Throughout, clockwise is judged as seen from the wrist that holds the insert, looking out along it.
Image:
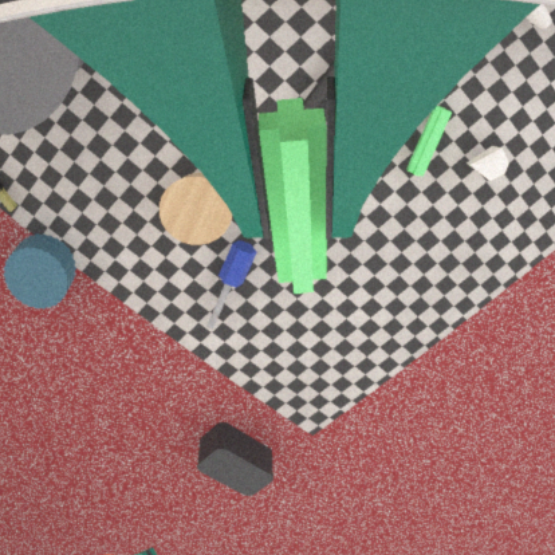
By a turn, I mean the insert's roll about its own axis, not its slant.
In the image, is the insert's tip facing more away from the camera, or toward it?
Away
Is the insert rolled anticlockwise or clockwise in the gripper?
Anticlockwise
